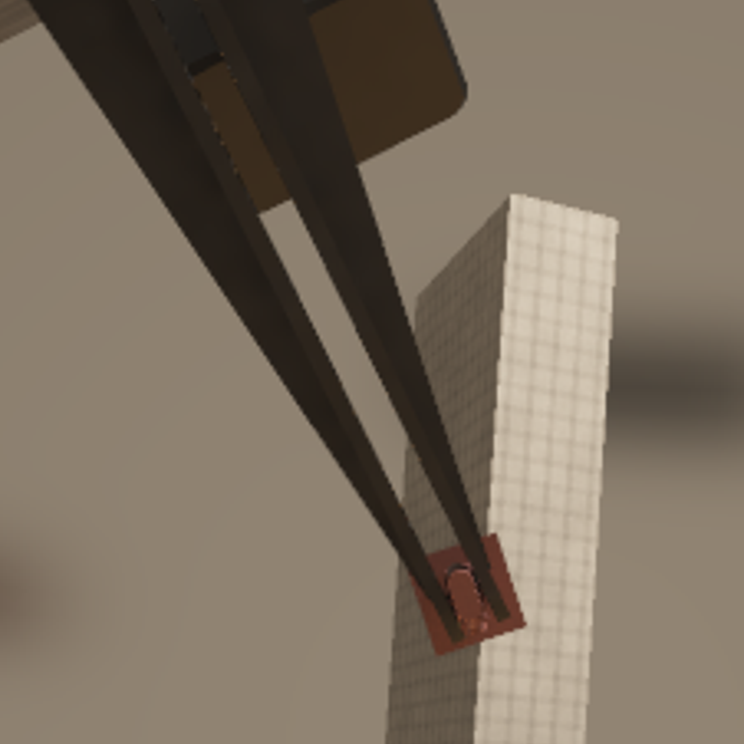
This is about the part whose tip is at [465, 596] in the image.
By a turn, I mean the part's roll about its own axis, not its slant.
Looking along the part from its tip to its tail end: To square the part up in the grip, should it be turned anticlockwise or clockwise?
Anticlockwise

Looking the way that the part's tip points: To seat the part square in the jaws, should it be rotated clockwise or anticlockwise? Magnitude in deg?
Clockwise, 8°

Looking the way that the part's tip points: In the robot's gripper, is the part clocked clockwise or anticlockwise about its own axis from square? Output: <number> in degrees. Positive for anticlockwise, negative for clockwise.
8
